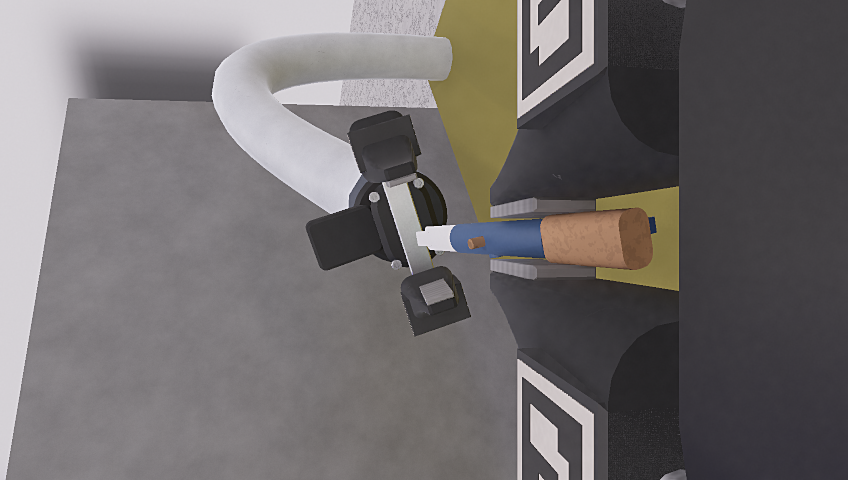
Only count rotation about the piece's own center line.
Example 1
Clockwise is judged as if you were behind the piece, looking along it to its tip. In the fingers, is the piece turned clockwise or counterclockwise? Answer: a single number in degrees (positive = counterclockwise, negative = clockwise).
12
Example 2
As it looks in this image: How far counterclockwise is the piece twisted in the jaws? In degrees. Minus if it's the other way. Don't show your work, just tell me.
12
